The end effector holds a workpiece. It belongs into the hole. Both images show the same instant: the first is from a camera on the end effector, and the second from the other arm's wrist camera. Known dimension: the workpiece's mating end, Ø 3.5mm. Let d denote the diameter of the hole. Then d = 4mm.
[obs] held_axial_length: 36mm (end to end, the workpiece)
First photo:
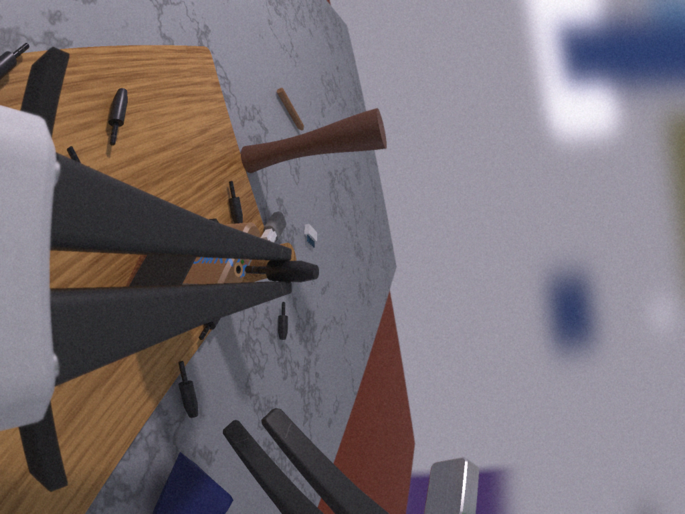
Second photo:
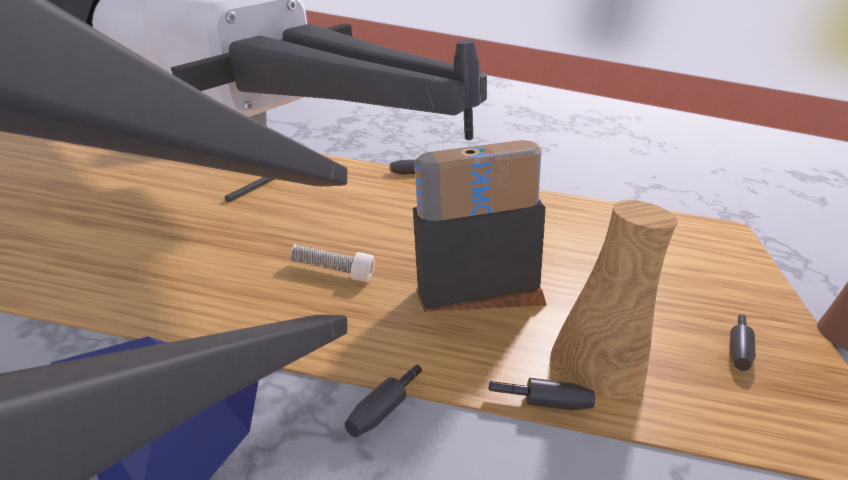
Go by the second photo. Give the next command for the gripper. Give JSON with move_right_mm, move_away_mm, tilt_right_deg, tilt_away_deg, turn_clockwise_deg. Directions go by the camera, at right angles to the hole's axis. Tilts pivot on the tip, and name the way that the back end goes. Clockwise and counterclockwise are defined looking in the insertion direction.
{"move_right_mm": 0.4, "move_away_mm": -0.3, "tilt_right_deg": 2, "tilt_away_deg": 1, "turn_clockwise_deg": 0}
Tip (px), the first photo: [246, 269]
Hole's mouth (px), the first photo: [238, 269]
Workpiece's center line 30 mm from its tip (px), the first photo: [302, 271]
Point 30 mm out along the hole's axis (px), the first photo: [293, 269]
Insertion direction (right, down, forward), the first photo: [-0.93, 0.02, 0.37]
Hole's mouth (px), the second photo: [470, 152]
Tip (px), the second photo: [469, 139]
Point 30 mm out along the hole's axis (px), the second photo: [469, 74]
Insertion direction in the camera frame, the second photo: [0.05, 0.86, 0.50]
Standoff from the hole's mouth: 5.1 mm
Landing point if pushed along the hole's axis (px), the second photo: [469, 151]
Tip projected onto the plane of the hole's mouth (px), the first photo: [237, 269]

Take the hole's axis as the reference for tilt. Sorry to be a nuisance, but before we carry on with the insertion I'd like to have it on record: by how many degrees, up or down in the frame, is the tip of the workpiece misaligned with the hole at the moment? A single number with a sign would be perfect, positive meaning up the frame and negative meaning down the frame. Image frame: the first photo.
+2°

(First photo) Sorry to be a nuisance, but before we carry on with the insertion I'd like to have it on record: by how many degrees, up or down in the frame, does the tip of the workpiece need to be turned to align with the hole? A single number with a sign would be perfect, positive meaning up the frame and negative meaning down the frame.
-2°
